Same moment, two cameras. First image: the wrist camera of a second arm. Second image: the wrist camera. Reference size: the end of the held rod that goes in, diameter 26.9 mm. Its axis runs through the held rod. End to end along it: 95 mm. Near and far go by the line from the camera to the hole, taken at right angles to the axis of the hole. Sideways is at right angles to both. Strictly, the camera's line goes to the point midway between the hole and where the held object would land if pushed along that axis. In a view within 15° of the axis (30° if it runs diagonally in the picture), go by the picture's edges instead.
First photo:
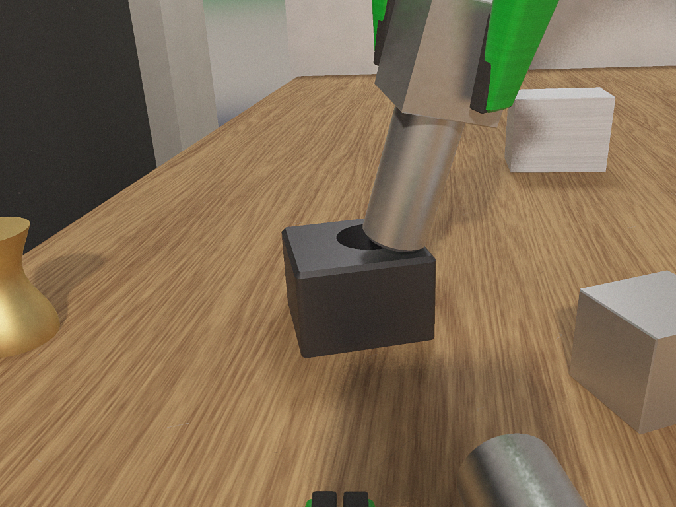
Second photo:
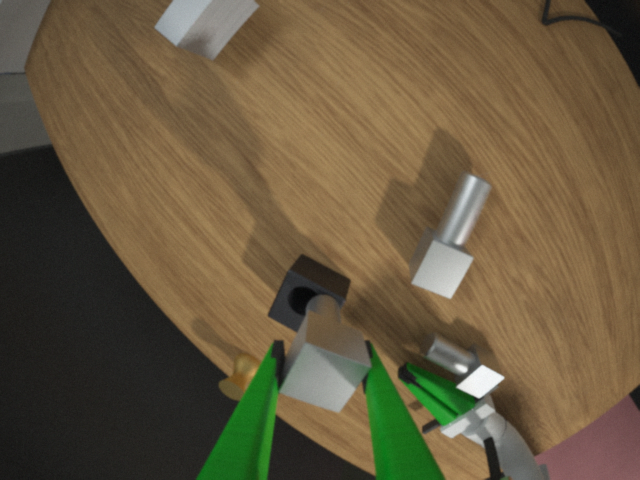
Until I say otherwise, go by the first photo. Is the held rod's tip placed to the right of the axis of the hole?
yes
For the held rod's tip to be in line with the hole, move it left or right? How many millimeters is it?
9.5 mm left
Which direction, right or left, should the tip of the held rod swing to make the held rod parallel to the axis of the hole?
right
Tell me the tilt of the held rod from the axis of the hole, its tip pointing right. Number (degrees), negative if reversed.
-16
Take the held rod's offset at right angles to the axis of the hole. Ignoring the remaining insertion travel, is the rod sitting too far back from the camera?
No.
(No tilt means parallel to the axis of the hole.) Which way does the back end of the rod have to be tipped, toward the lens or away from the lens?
Away from the lens
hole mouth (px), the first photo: (370,236)
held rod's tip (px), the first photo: (393,238)
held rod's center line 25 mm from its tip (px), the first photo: (409,182)
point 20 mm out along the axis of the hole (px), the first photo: (369,192)
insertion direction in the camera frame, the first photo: [0.05, 0.91, 0.40]
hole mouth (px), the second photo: (304,301)
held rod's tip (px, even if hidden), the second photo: (322,309)
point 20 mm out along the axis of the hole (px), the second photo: (297,314)
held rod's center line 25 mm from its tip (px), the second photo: (323,322)
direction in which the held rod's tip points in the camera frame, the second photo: [0.01, -0.16, 0.99]
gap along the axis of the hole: 4.6 mm
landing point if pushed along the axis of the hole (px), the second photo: (324,306)
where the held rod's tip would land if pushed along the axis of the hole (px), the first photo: (393,248)
